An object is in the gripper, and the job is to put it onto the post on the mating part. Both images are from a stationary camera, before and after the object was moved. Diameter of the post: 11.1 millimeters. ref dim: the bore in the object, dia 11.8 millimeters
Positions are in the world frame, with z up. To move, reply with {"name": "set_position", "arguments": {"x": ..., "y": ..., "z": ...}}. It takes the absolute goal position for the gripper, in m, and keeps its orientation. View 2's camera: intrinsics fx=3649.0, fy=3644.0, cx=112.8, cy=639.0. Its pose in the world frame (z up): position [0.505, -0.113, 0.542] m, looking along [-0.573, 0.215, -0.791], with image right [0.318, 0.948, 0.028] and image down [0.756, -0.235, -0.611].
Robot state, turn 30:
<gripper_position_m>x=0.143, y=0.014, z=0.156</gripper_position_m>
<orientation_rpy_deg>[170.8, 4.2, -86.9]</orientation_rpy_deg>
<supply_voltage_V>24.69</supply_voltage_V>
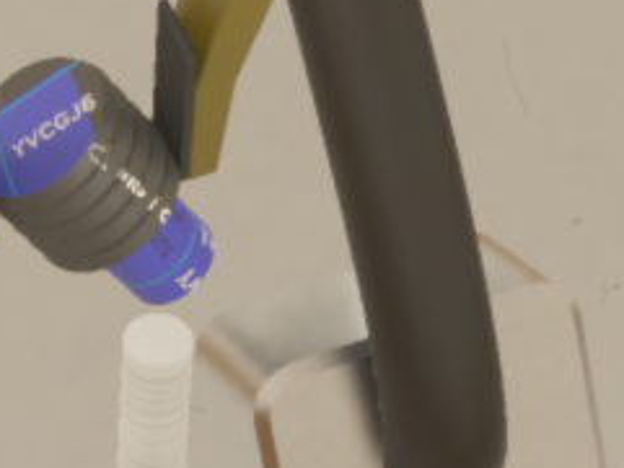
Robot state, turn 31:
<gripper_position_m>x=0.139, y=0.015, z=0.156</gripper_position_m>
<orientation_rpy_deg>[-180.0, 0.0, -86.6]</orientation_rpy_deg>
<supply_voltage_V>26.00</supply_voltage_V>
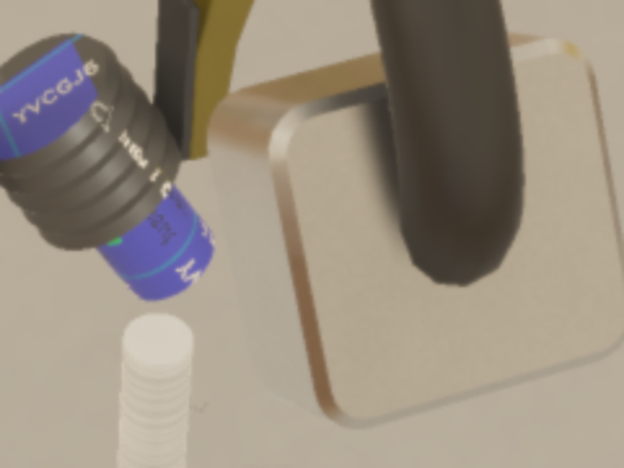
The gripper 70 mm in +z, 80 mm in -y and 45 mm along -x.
{"name": "set_position", "arguments": {"x": 0.094, "y": -0.065, "z": 0.226}}
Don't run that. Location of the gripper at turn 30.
x=0.143, y=0.014, z=0.156
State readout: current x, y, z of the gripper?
x=0.139, y=0.015, z=0.156
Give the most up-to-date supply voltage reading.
26.00 V
